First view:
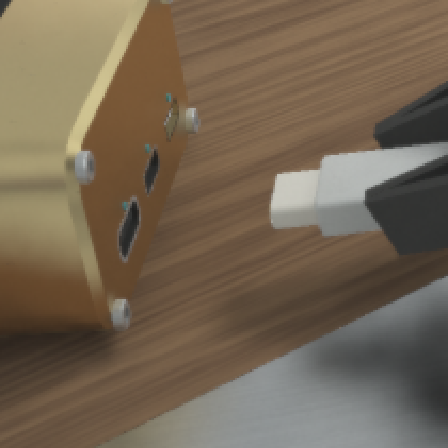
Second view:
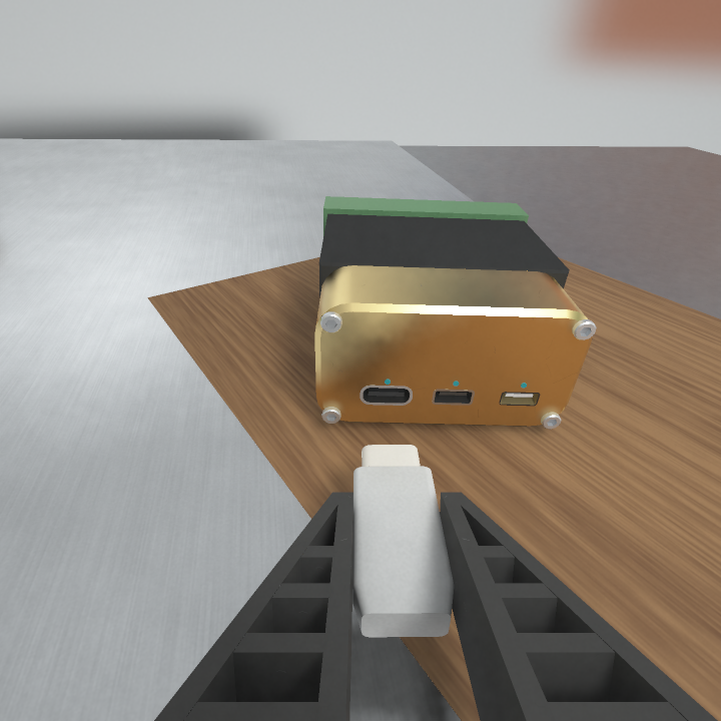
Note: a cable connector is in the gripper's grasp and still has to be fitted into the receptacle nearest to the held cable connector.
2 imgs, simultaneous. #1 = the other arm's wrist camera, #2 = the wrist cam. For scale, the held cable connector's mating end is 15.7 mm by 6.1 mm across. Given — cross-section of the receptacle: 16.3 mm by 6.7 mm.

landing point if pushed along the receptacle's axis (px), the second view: (384, 381)

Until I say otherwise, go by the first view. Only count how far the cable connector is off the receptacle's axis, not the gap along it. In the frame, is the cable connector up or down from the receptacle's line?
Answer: It's up from the line in the frame.

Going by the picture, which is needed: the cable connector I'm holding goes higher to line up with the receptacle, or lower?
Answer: lower
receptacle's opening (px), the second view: (386, 395)

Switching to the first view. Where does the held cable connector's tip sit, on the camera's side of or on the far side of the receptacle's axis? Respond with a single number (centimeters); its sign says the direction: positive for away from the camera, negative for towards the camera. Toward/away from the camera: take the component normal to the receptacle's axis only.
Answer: -0.43
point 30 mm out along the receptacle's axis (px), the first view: (268, 221)

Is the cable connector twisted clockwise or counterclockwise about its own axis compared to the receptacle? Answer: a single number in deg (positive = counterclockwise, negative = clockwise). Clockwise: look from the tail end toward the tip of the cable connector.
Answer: 2
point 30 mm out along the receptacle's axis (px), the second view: (391, 460)
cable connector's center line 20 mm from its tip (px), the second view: (394, 508)

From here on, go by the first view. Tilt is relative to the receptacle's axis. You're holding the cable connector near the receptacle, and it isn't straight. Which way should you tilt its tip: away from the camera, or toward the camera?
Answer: toward

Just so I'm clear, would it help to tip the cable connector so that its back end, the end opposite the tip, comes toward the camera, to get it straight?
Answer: No
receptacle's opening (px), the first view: (129, 228)
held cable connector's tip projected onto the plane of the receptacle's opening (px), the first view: (122, 209)

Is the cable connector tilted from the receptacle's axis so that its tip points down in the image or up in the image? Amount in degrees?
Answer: 4° down

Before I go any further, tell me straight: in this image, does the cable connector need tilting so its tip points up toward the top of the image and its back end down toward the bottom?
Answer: Yes
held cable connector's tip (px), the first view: (275, 201)
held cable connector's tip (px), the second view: (389, 452)

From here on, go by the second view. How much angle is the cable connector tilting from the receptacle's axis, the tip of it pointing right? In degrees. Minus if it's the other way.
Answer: -1

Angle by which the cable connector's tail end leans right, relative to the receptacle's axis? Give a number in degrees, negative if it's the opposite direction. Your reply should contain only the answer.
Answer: 1

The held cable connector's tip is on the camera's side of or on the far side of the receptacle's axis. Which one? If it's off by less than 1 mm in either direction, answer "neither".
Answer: camera's side

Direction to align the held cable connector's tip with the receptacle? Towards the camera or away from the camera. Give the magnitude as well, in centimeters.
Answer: 0.61 cm away
